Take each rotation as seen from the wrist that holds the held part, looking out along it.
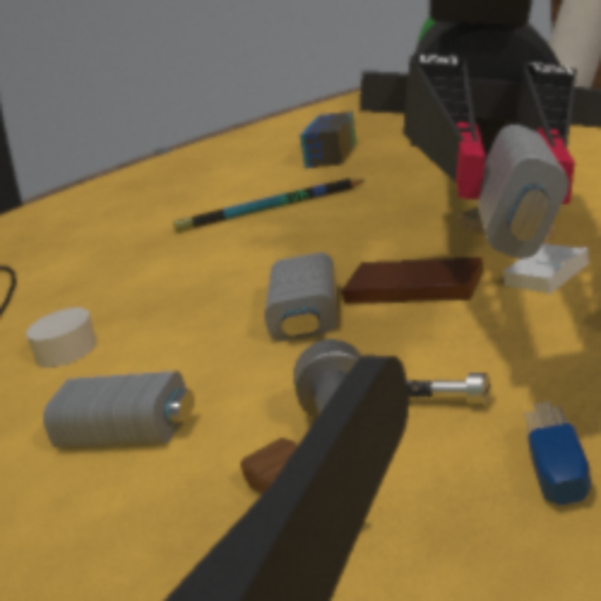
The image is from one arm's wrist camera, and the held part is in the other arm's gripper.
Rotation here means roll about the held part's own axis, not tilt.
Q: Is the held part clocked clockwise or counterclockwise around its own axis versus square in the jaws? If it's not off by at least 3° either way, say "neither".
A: counterclockwise
